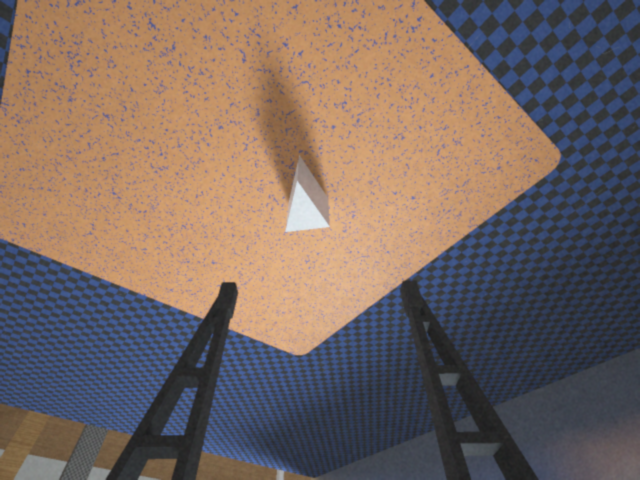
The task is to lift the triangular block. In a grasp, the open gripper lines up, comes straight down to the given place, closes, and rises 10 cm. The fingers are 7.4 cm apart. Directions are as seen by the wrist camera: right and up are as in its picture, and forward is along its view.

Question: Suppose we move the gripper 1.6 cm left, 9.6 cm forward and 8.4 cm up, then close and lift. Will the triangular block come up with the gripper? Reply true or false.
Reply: false

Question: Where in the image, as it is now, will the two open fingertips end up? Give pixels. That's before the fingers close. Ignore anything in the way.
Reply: (247, 154) and (348, 153)
